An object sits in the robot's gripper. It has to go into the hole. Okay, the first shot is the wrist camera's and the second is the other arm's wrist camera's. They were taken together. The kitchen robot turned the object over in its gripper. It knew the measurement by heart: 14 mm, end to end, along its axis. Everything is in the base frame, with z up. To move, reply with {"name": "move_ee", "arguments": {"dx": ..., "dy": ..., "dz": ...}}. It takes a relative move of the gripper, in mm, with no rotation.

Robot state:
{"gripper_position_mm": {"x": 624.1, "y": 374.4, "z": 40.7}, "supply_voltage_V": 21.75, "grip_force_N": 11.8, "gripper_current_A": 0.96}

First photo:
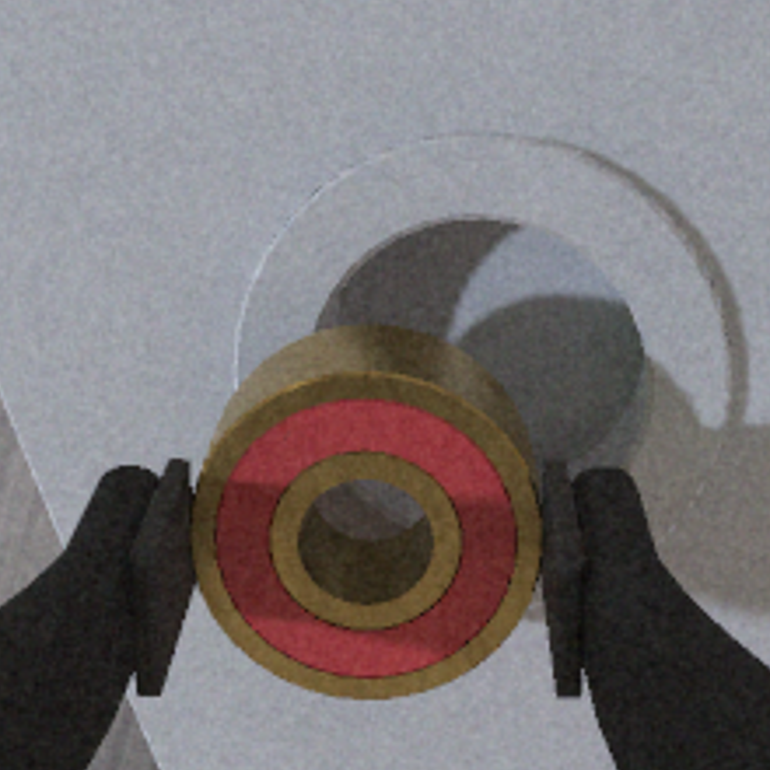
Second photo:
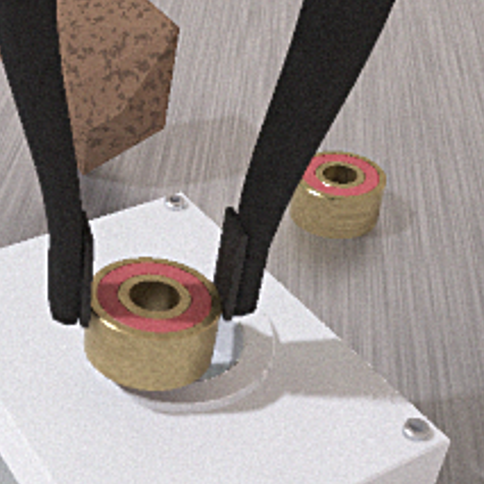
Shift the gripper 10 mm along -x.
{"name": "move_ee", "arguments": {"dx": -10.0, "dy": 0.0, "dz": 0.0}}
